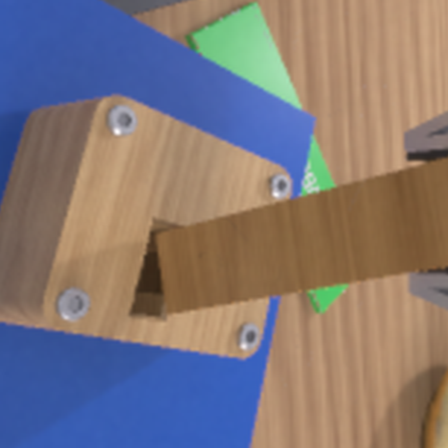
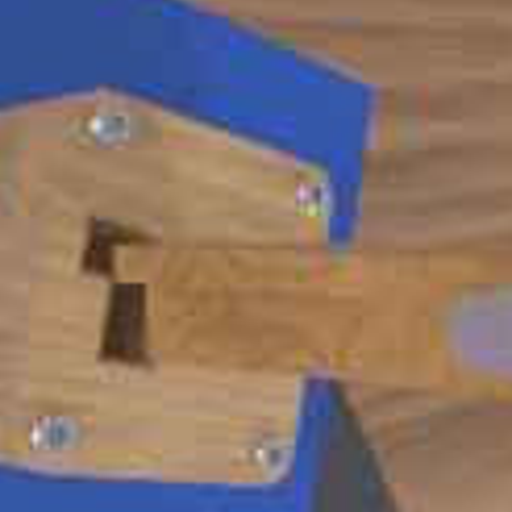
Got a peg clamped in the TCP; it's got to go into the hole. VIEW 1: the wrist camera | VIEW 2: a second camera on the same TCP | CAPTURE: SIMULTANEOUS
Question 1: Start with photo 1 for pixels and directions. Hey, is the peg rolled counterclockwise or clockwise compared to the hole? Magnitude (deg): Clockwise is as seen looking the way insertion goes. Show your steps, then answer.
Across its leading end, its midline runs from (187, 232) to (197, 310)
Matched to the hole, that would run from (196, 233) to (188, 310)
So it's rolled about 17° counterclockwise
Answer: Counterclockwise, 17°
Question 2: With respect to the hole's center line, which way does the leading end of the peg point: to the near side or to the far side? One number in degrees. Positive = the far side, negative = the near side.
-2
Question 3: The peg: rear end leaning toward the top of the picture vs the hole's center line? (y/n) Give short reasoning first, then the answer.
Leading end at (192, 271)
50 mm back along its center line: (367, 233)
If it were straight, that would be at (362, 280)
The difference has a component of 47.5 px toward the top of the picture
At about 5.27 px/mm, that's 47.5 / 5.27 = 9.0 mm
Its rear end leans asin(9.0 / 50) = 10° that way, so its leading end points toward the bottom of the picture
Answer: Yes
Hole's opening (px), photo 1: (182, 275)
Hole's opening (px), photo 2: (142, 297)
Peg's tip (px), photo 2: (162, 299)
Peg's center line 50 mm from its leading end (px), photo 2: (434, 317)
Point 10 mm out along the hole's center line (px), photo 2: (180, 298)
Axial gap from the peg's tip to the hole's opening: 3.4 mm
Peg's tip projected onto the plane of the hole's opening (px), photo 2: (149, 299)
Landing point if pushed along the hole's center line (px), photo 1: (183, 270)
